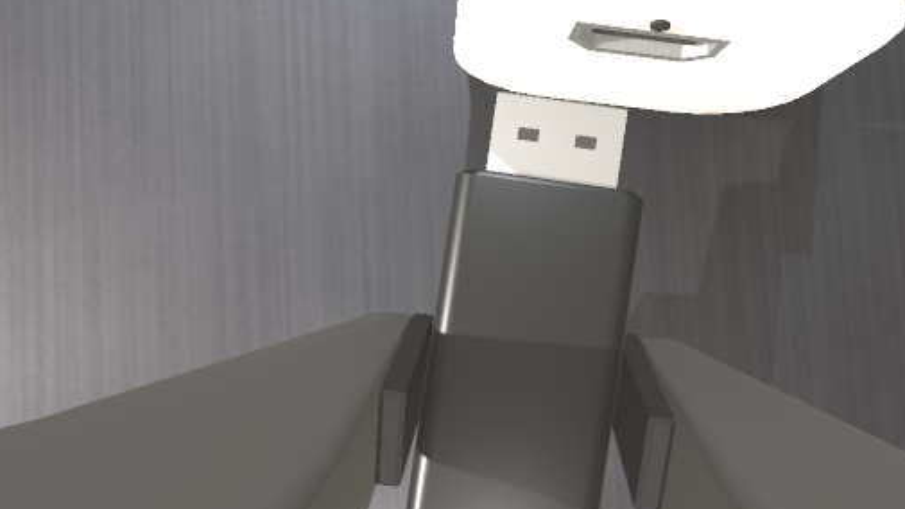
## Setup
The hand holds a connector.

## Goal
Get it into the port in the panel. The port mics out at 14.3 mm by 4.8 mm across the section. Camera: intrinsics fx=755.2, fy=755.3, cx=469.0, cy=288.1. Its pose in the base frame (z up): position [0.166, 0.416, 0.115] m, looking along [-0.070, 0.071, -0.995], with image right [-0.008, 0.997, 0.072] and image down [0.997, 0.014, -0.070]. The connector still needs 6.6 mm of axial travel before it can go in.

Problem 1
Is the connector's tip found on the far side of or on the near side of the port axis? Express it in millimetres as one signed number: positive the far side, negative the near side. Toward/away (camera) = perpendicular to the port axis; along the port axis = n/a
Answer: 1.3
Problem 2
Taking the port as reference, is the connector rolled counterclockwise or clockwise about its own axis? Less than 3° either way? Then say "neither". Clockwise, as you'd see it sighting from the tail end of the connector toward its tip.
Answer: counterclockwise
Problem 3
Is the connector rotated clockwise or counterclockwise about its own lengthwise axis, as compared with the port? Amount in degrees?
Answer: 6° counterclockwise
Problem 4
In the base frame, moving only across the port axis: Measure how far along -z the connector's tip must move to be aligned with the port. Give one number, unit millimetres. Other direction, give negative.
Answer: -3.0
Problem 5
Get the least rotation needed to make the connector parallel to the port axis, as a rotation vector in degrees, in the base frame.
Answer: [0, -4, 3]
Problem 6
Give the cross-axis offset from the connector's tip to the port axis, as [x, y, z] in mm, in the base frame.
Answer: [0.7, 7.9, 3.0]
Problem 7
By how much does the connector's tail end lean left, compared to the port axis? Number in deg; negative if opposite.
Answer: 3
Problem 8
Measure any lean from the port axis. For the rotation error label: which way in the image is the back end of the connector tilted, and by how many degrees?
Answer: Left, 3°
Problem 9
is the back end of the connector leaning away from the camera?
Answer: yes
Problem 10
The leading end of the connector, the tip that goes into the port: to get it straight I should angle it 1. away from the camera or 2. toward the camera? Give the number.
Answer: 1
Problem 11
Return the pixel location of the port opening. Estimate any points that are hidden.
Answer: (644, 44)
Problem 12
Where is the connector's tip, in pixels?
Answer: (561, 104)
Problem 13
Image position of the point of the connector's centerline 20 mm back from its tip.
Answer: (534, 284)
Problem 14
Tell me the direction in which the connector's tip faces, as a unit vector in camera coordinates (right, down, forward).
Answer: [0.15, -0.99, 0.01]
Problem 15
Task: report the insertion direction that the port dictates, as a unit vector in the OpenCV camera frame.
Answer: [0.10, -0.99, 0.08]
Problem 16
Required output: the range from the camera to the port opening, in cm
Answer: 8.7 cm
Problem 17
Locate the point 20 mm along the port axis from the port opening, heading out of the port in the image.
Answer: (629, 228)
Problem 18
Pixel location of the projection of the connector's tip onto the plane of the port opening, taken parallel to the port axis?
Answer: (566, 45)
